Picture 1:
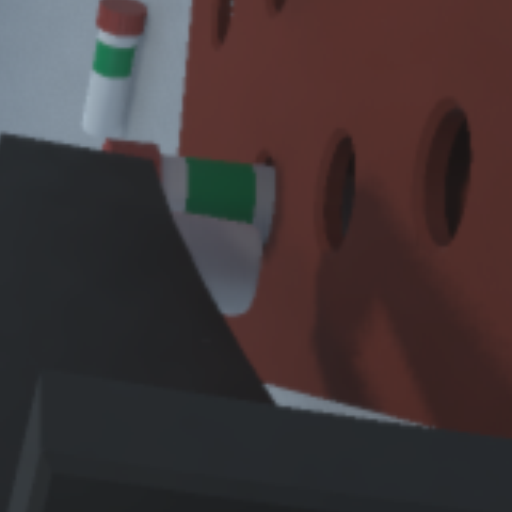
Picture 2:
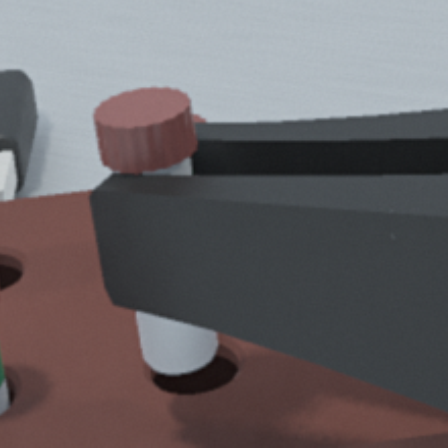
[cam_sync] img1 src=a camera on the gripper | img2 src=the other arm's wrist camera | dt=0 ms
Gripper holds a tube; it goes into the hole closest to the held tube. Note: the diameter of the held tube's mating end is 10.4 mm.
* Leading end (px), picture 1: (250, 271)
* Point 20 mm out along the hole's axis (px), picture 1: (160, 173)
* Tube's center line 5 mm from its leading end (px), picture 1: (206, 263)
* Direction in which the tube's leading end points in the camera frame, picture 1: [0.98, 0.17, 0.14]
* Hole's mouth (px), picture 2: (194, 363)
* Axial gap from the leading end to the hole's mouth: 9 mm
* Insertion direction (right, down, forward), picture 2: [0.08, 0.92, 0.38]
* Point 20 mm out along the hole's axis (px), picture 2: (179, 244)
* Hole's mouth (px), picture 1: (334, 192)
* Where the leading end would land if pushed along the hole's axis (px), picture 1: (322, 278)
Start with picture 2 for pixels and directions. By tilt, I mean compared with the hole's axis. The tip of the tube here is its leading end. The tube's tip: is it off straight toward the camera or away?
Toward, by 4°.
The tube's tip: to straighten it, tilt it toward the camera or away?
Away, by 4°.
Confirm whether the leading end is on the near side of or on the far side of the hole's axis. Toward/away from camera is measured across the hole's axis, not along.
Near side
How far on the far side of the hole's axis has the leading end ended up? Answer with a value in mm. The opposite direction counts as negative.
-10
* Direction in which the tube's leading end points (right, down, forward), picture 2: [0.12, 0.94, 0.31]
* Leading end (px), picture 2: (181, 354)
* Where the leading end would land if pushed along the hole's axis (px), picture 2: (187, 405)
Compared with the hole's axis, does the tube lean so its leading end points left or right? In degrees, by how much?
Right, 2°
